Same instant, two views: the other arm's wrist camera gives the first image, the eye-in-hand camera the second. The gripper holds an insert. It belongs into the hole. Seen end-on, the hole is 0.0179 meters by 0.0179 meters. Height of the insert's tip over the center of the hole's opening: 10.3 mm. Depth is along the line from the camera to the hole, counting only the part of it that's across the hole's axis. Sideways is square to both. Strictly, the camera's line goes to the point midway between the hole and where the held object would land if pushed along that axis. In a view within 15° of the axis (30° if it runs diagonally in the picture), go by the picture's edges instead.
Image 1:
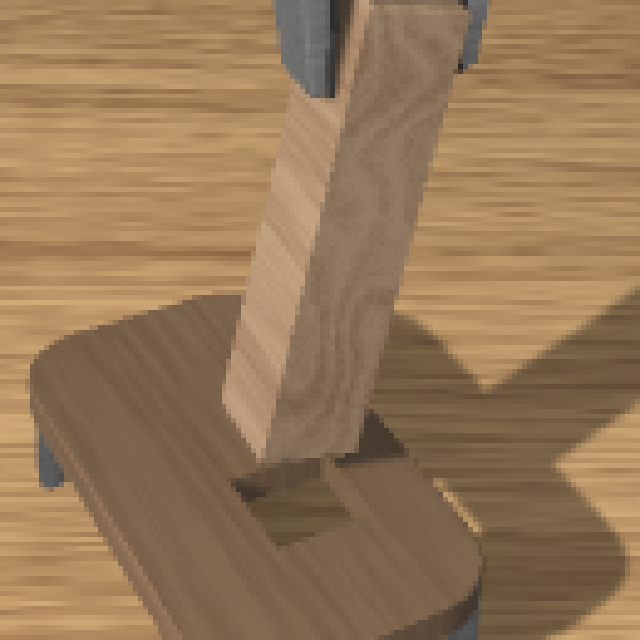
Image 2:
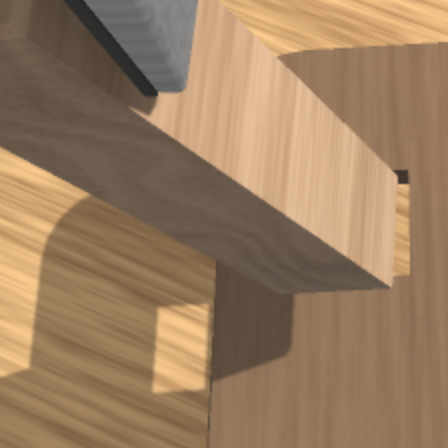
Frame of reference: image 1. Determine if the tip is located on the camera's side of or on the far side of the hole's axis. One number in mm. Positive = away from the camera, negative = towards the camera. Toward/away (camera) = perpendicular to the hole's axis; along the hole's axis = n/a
+4.6
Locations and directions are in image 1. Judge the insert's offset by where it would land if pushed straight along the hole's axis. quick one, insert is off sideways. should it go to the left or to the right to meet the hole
to the right
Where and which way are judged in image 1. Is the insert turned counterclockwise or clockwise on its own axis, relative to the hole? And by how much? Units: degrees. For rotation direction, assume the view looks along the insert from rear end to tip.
clockwise, 4°
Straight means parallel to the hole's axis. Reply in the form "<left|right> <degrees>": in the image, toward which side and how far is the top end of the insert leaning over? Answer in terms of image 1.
right 10
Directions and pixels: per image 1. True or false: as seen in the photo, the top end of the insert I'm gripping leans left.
False
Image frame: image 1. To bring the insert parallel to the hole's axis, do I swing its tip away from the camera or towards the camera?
away
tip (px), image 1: (286, 430)
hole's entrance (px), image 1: (301, 497)
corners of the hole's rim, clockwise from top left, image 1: (229, 480), (323, 448), (374, 513), (277, 549)
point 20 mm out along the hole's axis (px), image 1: (304, 403)
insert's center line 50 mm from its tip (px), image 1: (351, 167)
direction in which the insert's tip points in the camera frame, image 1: [-0.22, 0.90, 0.37]
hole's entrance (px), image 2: (353, 224)
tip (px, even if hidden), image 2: (342, 236)
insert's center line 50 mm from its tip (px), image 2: (158, 103)
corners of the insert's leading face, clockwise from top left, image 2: (297, 190), (394, 183), (389, 284), (289, 289)
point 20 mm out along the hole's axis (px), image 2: (328, 179)
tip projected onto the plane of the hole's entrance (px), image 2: (354, 256)
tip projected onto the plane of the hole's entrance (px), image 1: (285, 477)
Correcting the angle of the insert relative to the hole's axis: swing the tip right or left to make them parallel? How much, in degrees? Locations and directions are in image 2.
left, 11°
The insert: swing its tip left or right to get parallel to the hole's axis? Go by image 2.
left
